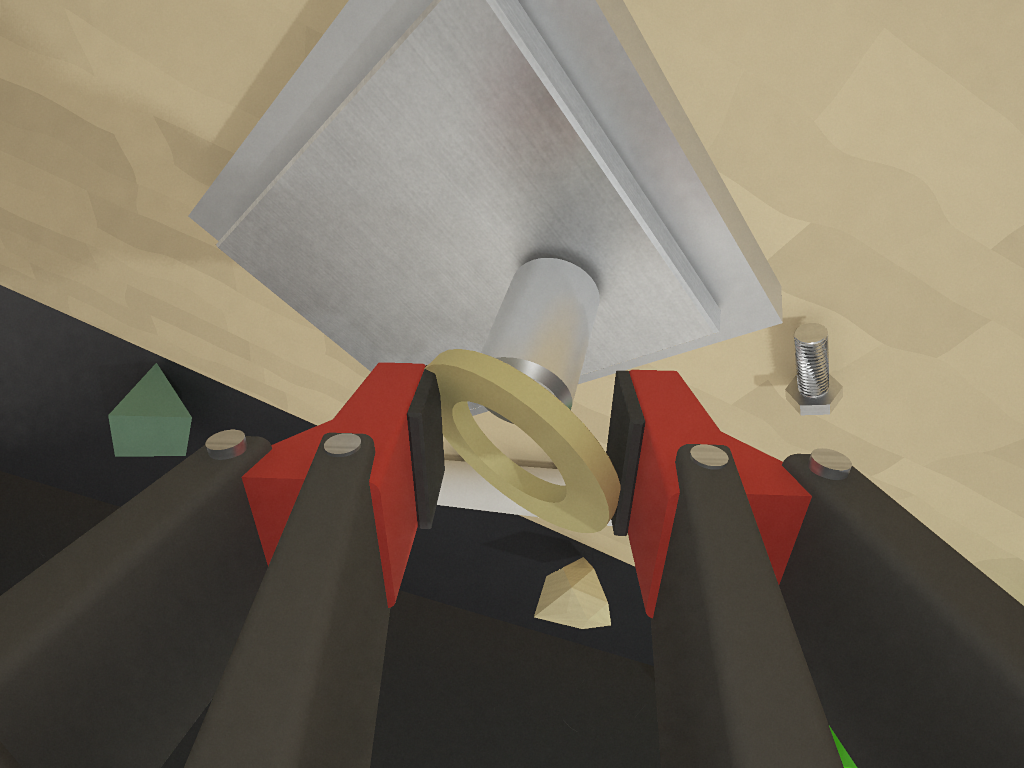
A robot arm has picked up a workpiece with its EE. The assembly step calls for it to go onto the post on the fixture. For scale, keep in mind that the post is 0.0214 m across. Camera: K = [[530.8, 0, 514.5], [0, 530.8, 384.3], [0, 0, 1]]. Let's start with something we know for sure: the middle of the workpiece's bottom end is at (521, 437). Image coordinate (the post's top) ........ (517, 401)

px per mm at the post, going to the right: 5.0
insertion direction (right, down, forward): [0.27, -0.76, 0.59]
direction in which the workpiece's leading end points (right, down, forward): [0.60, -0.67, 0.44]
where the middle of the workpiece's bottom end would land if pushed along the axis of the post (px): (533, 397)
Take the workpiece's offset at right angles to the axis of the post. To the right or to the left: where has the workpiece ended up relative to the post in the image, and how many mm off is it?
To the right, 3 mm
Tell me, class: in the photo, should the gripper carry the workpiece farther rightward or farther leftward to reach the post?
It should carry it farther leftward.
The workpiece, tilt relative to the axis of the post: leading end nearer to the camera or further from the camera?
nearer
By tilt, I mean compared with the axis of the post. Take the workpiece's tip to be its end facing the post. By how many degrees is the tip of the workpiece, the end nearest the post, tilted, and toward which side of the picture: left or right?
20° to the right
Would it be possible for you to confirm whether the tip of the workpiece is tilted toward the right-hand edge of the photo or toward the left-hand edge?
It is tilted toward the right-hand edge.
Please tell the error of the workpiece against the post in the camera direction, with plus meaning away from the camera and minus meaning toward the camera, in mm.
-3 mm
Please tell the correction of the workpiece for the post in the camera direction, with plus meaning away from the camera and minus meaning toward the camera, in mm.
+3 mm
